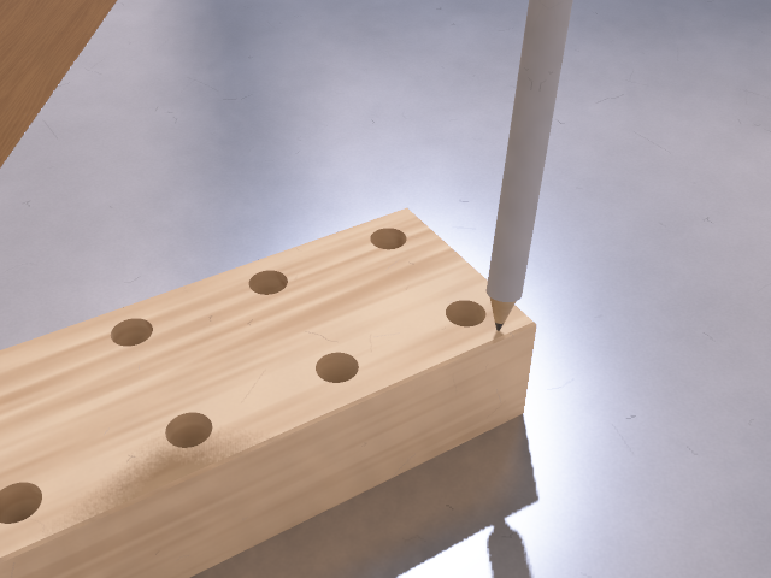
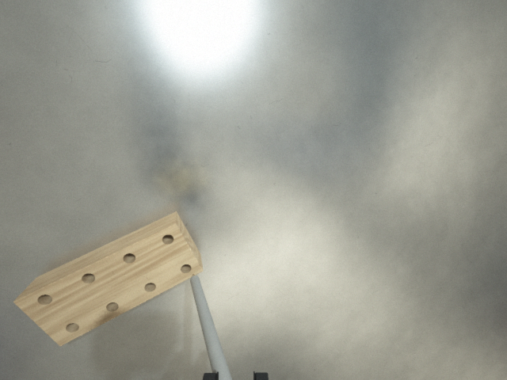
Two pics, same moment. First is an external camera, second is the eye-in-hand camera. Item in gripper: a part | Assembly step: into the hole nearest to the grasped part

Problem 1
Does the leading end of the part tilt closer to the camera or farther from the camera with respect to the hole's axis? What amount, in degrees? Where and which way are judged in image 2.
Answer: 8 degrees farther

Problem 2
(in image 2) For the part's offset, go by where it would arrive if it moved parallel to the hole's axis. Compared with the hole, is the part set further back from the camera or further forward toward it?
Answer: Further back

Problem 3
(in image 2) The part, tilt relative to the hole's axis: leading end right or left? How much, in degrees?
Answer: 5 degrees left

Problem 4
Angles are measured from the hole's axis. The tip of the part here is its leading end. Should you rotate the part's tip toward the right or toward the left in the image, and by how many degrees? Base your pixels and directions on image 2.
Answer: Toward the right, 5°

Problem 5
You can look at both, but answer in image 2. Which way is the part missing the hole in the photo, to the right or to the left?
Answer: It's missing it to the right.
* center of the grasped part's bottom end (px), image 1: (498,329)
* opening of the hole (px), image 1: (465,313)
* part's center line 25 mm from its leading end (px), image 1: (514,229)
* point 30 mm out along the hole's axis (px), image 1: (474,203)
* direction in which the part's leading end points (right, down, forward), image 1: [-0.07, 0.85, 0.51]
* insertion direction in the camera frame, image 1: [0.00, 0.77, 0.64]
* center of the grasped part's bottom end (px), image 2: (193,274)
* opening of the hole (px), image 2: (186,268)
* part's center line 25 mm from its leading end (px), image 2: (197,288)
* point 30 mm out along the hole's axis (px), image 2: (186,291)
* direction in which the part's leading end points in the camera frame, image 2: [-0.37, -0.11, 0.92]
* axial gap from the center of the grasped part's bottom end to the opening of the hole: 0.2 mm
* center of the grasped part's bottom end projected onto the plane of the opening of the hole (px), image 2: (193,274)
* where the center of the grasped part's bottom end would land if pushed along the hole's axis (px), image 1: (498,330)
